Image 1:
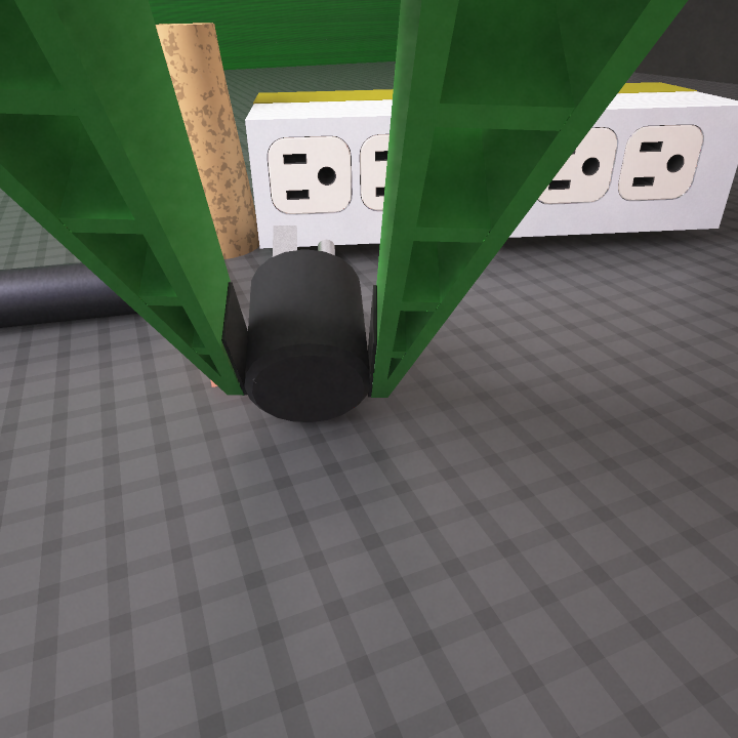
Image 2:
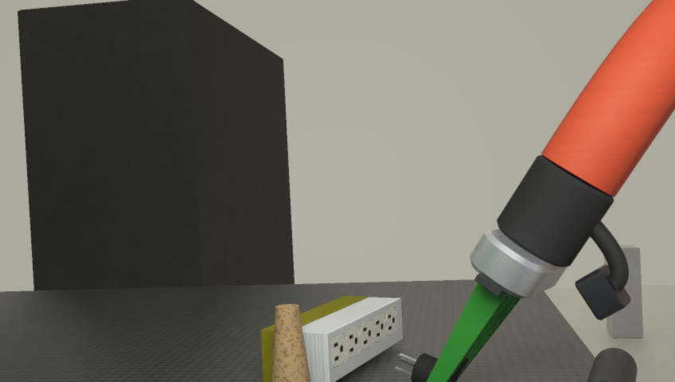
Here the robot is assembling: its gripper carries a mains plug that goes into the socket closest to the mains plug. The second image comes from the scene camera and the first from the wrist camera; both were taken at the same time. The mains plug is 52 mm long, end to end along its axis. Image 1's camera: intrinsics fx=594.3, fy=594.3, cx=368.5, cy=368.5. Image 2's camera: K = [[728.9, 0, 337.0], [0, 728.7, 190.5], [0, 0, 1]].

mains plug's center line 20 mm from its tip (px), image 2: (419, 368)
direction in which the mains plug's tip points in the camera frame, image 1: [-0.08, -0.77, 0.64]
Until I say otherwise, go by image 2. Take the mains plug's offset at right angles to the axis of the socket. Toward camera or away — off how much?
0.8 mm toward the camera.
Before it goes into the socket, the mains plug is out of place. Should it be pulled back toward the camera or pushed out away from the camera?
Pushed out
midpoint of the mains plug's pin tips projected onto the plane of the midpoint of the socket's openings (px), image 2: (338, 355)
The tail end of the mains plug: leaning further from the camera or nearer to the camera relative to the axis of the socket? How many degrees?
5 deg further
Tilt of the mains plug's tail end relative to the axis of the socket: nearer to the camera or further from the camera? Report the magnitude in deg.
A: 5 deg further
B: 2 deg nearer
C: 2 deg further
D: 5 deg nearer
A
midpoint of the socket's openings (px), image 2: (338, 350)
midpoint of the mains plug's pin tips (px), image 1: (305, 245)
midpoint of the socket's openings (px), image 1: (310, 176)
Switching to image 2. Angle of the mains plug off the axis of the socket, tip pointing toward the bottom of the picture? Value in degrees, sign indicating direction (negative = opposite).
-18
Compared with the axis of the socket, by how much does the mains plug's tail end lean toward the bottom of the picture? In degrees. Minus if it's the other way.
18
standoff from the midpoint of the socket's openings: 0.0604 m
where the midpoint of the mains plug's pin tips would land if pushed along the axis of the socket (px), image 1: (306, 188)
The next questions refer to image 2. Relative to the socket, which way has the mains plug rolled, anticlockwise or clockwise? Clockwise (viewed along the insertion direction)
clockwise
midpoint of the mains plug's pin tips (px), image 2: (399, 359)
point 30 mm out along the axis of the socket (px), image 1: (310, 199)
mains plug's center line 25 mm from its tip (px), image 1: (306, 308)
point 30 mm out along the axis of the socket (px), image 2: (368, 352)
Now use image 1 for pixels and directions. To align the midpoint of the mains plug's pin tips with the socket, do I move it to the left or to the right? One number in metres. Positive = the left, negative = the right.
-0.0019
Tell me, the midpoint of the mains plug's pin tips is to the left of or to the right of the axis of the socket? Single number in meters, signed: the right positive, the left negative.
-0.0019
